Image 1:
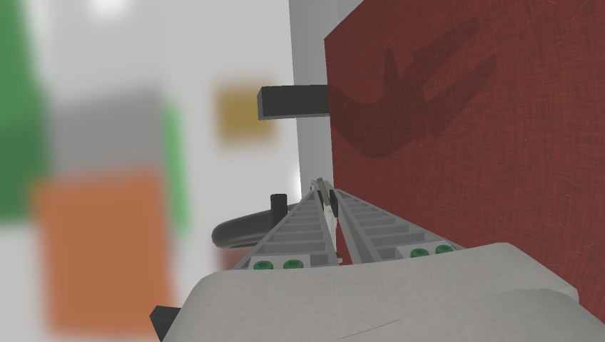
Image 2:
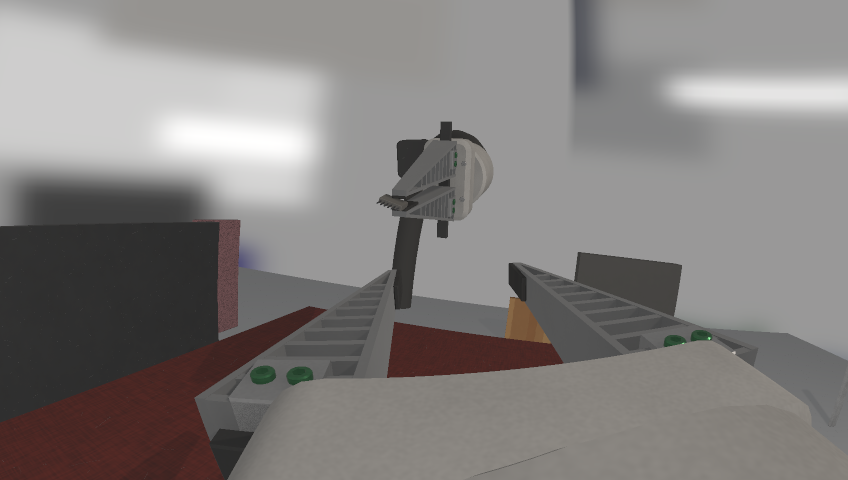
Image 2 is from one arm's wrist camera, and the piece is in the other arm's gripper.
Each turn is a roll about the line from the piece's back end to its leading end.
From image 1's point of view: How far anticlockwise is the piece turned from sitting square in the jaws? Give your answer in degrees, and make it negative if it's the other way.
17
